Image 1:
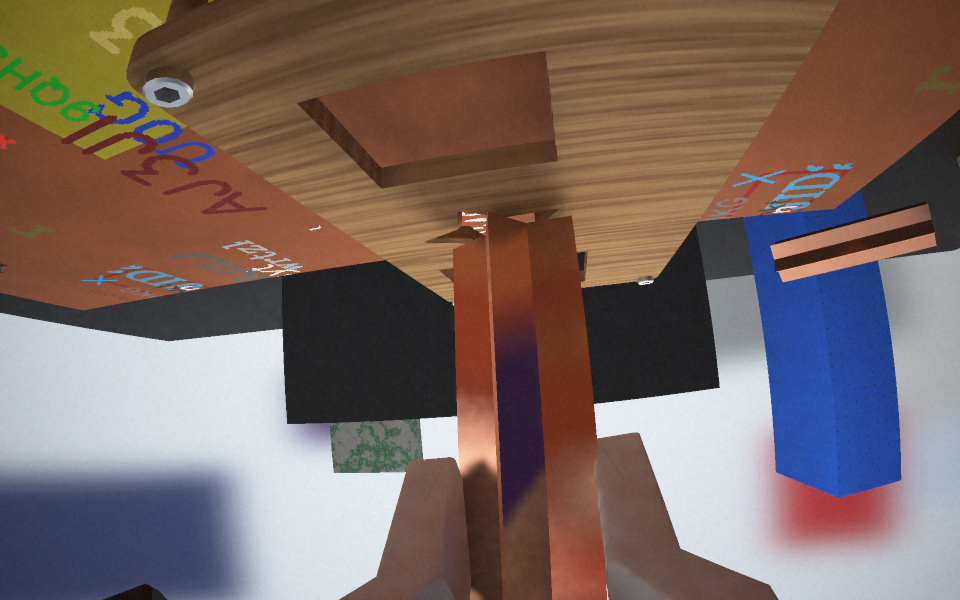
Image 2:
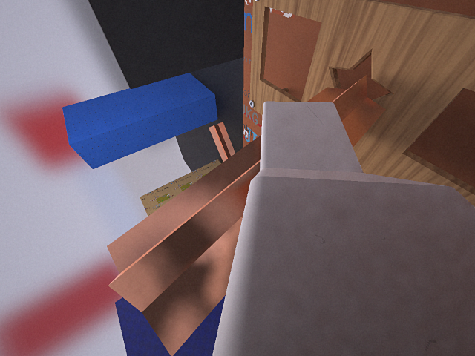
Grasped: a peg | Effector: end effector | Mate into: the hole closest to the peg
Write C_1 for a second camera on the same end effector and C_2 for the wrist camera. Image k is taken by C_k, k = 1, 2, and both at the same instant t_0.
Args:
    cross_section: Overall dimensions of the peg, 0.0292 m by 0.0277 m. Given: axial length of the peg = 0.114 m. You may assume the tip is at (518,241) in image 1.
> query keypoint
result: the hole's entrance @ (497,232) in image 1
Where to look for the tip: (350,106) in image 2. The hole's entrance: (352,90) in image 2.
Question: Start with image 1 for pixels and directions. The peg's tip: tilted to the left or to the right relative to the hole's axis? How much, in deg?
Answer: 1.5° right
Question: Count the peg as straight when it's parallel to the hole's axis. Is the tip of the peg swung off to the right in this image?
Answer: Yes.
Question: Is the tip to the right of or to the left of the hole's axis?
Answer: right
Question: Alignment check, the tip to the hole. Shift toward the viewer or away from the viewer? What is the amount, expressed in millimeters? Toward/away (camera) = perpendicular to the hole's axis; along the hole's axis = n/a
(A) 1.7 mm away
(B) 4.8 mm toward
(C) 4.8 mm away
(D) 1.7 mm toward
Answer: C
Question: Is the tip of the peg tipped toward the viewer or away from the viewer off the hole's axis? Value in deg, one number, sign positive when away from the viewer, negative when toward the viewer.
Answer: +11.3
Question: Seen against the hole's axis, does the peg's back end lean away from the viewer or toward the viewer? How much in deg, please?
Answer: 11.3° toward
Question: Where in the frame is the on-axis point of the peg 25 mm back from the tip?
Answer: (526,347)
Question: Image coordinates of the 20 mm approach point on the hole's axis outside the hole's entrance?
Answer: (505,314)
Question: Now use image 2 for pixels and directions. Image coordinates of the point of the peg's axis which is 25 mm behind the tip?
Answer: (326,128)
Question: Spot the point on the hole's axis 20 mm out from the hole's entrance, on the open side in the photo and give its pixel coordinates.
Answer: (326,102)
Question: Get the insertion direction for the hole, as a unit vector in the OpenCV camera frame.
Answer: [0.82, -0.45, 0.35]
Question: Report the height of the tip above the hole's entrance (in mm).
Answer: 4.3
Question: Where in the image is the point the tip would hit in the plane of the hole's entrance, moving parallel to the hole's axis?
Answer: (355,103)
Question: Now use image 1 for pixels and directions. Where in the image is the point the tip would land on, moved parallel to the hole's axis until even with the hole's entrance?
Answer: (516,223)
